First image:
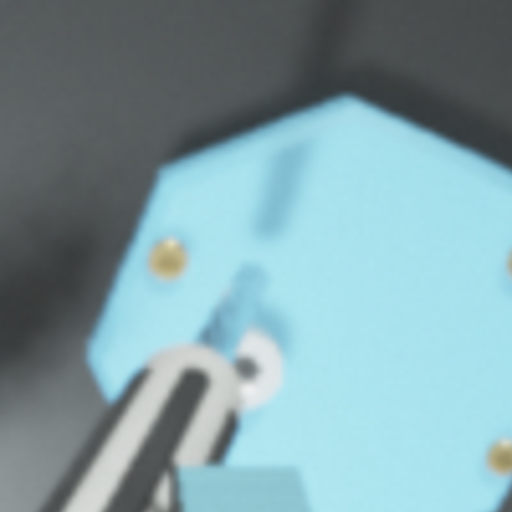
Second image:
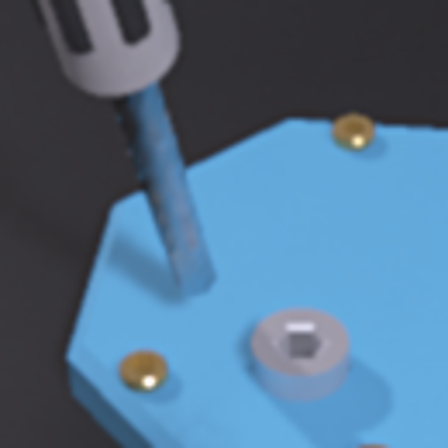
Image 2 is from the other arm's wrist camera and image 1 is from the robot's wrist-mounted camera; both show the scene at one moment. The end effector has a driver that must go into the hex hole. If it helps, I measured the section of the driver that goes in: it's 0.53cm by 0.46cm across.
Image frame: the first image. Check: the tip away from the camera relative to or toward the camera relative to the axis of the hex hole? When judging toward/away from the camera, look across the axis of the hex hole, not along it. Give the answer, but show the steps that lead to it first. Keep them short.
The first image: tip at (252, 277), hex hole at (242, 371)
The second image: tip at (196, 281), hex hole at (300, 341)
Let g be the gap along the axis, d the offset away from the first image's camera, and s the offset to the right in the first image
s ≈ 5.4 mm
In the first image it looks -12.5 mm out along the axis: 0.38 g + 0.92 d - 0.03 s = -12.5
In the second image it looks 7.7 mm out along the axis: 0.71 g - 0.16 d + 0.68 s = 7.7
Solving: g = 2.4 mm, d = -14.4 mm
So: toward
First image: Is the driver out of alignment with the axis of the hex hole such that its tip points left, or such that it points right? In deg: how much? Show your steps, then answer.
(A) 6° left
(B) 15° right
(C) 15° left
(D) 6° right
Tip at (252, 277)
50 mm back along its center line: (178, 416)
If it were straight, that would be at (302, 418)
The difference has a component of 118.4 px left
At about 9.38 px/mm, that's 118.4 / 9.38 = 12.6 mm
Its tail end leans asin(12.6 / 50) = 15° that way, so its tip points right
So: B
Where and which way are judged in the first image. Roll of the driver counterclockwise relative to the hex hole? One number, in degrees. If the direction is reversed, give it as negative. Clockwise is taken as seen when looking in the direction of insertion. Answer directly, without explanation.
-1
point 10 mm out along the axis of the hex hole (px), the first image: (249, 397)
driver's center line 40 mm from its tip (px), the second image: (129, 76)
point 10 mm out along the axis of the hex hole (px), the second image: (299, 281)
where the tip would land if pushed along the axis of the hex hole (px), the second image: (197, 296)
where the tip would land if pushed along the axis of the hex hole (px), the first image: (250, 272)
